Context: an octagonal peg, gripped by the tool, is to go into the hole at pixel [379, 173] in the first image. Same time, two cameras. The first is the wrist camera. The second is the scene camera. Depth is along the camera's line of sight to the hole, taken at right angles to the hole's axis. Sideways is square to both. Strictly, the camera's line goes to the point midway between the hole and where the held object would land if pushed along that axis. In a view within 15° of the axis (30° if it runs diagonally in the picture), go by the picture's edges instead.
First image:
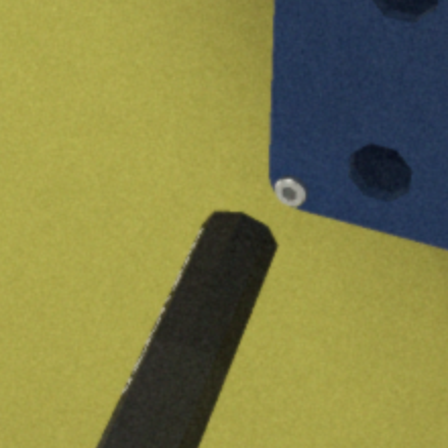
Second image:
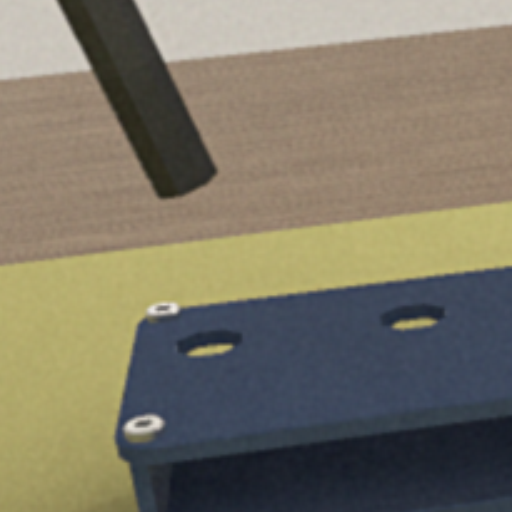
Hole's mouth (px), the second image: [208, 342]
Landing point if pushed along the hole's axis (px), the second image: [210, 313]
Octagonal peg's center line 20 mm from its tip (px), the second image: [140, 90]
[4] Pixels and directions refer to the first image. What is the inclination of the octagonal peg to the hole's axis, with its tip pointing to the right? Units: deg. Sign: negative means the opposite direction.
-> -10
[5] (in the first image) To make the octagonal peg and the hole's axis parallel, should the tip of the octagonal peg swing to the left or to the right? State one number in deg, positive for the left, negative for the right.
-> -10
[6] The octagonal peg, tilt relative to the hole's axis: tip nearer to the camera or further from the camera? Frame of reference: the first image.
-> Nearer
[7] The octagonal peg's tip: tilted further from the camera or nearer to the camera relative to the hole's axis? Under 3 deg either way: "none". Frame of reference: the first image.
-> Nearer
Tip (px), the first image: [241, 233]
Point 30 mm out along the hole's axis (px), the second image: [180, 191]
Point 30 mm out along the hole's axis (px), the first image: [326, 268]
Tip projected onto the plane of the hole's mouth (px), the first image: [299, 152]
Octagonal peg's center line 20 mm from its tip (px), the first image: [197, 333]
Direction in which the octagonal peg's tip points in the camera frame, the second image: [0.30, 0.80, 0.52]
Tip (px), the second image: [187, 184]
